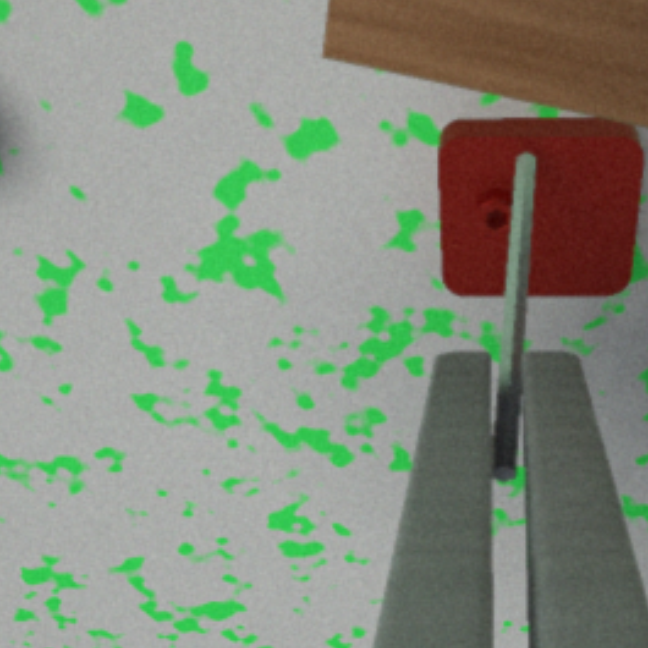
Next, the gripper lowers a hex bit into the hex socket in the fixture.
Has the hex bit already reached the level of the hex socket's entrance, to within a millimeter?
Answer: Yes
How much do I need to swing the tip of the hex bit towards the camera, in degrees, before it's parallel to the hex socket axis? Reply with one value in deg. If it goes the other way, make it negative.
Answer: -3.1
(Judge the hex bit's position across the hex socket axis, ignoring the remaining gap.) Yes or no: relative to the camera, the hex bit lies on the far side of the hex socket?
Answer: No
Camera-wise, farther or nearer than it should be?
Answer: Nearer
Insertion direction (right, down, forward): [0.00, -0.67, 0.74]
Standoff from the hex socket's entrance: 0 mm
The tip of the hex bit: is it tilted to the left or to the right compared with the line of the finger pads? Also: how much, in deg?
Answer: 3.8° right
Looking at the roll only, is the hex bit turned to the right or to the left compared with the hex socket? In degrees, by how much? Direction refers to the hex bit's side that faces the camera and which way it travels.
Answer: Unclear from this view: somewhere between 29.0° left and 4.0° right. A closer look or another angle would help.
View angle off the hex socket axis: 30.9°
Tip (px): (526, 161)
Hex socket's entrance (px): (497, 220)
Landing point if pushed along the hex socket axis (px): (526, 160)
